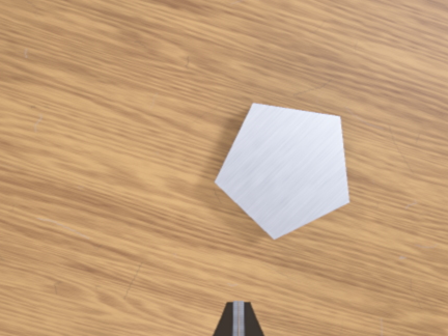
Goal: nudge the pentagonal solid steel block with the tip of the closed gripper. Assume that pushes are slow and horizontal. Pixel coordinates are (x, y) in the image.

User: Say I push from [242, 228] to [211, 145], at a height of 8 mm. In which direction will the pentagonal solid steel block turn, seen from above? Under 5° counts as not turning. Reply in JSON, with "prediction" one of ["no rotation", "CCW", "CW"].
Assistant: {"prediction": "CW"}
